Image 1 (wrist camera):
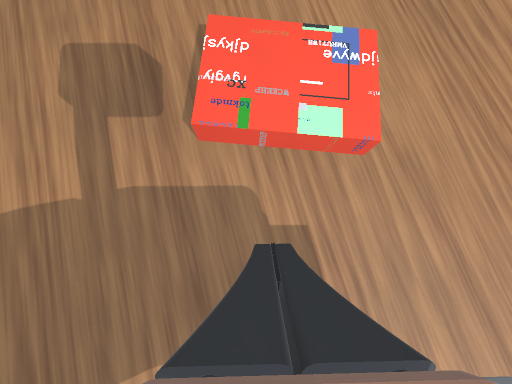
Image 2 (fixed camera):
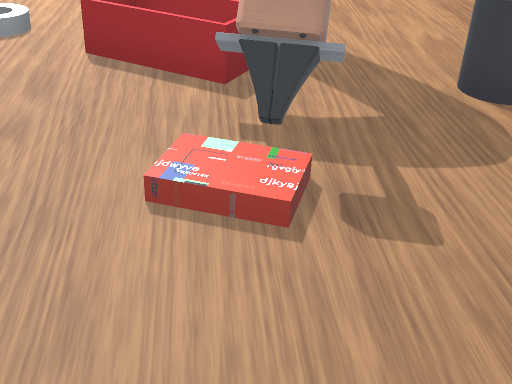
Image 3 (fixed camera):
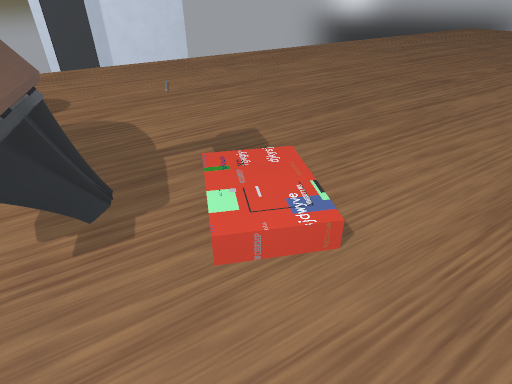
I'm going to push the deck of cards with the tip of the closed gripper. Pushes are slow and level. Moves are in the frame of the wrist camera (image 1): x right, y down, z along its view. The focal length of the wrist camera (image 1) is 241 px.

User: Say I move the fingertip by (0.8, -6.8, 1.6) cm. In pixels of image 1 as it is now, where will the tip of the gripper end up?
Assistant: (285, 112)

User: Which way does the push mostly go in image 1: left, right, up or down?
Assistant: up

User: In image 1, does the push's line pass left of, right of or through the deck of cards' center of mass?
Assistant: Through it

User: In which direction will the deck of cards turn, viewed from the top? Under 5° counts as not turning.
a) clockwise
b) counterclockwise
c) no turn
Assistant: c

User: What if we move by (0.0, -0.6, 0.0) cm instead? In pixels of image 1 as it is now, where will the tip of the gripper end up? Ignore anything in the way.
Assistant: (272, 245)

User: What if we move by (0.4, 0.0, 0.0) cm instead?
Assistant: (281, 257)
